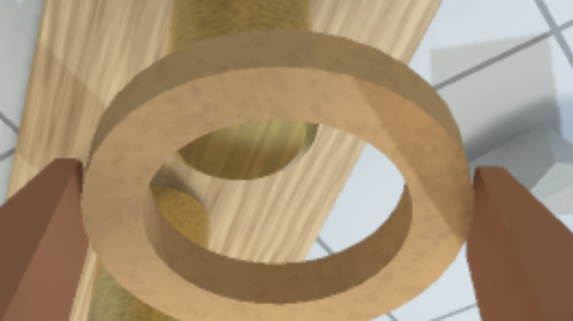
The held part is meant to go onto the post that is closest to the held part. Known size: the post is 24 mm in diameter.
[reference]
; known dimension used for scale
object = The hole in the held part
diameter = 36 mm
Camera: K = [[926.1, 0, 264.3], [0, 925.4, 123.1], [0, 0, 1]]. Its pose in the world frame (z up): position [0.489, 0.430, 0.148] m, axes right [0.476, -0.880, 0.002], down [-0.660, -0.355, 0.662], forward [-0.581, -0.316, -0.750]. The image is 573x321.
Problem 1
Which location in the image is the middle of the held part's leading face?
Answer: (276, 179)
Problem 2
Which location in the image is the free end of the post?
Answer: (238, 132)
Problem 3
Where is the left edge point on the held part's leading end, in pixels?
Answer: (90, 178)
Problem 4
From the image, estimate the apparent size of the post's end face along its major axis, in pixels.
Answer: 135
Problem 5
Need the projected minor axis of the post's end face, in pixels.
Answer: 100
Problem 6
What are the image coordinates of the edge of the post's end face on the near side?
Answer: (237, 79)
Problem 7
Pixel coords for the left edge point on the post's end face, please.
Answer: (170, 132)
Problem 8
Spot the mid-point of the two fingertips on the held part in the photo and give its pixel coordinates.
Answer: (277, 202)
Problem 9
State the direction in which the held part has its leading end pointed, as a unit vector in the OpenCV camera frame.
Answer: [0.00, -0.66, 0.75]
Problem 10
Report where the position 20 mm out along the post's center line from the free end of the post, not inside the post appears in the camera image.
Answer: (235, 234)
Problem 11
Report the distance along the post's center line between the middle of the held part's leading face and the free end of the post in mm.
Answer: 9.7 mm
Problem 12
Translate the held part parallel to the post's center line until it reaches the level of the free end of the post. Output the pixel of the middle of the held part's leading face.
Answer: (276, 133)
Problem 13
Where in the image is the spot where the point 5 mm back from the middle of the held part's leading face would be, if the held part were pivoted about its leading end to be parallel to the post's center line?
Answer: (277, 205)
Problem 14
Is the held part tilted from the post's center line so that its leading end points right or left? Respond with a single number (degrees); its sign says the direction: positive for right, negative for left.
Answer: 0
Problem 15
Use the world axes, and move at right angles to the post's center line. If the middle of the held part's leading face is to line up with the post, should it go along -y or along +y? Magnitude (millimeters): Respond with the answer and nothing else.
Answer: 5.0 mm +y
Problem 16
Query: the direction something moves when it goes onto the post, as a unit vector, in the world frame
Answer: [0.00, 0.00, -1.00]
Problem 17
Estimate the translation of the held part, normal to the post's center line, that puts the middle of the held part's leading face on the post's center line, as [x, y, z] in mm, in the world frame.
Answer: [-2.4, 5.0, 0.0]
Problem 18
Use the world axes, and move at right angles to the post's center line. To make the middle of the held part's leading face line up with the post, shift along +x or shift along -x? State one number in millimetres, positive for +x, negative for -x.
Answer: -2.4
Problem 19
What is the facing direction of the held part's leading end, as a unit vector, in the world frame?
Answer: [0.00, 0.00, -1.00]
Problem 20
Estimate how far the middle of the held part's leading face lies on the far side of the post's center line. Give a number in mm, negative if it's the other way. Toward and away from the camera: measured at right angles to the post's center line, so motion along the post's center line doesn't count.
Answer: 0.2
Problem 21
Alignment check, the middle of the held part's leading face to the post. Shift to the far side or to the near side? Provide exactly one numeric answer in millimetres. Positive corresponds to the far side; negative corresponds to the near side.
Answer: -0.2
